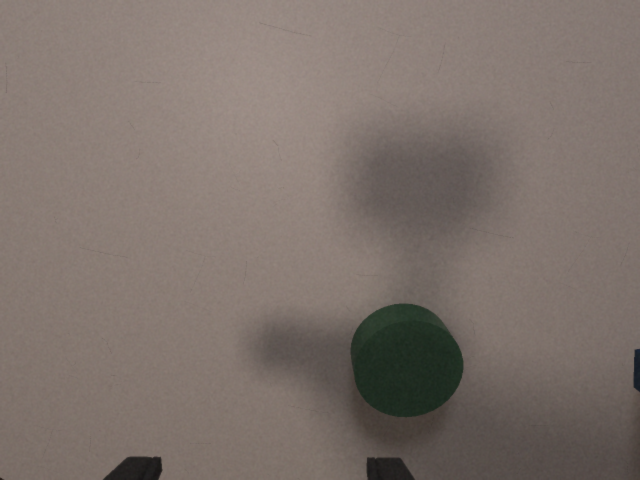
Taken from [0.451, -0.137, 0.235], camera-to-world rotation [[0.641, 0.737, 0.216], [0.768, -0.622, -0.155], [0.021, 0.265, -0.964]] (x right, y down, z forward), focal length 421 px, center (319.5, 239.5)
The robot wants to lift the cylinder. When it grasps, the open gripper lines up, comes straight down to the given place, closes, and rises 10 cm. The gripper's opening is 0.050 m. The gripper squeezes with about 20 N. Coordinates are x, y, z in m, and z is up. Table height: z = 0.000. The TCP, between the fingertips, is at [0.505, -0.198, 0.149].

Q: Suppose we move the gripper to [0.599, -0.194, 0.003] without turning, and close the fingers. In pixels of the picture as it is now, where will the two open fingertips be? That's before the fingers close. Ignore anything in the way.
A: [353, 371] and [432, 371]

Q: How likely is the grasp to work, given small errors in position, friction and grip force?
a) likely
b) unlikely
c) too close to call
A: b
